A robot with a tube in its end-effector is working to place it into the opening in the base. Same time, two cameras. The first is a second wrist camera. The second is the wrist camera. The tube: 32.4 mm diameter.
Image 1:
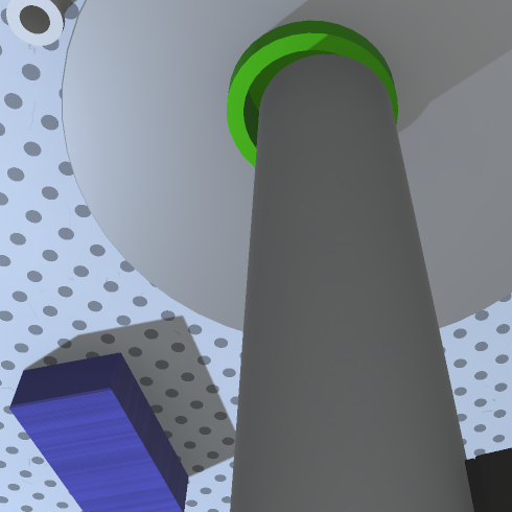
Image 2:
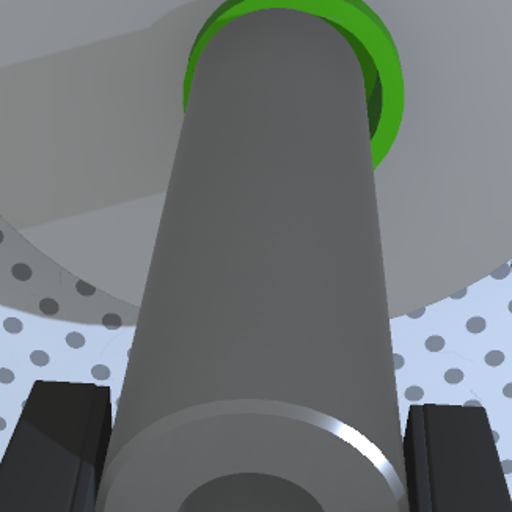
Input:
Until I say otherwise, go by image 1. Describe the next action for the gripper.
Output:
Move the tube 3 mm left. Then slide it straight in.
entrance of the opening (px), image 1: [312, 115]
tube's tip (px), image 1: [325, 116]
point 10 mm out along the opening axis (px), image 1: [313, 135]
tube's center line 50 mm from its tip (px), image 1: [334, 240]
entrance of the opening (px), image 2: [293, 102]
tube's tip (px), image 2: [278, 94]
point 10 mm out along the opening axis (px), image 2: [292, 122]
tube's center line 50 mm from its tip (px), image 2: [271, 213]
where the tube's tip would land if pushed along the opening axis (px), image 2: [278, 94]
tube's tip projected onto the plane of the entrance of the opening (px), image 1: [325, 116]
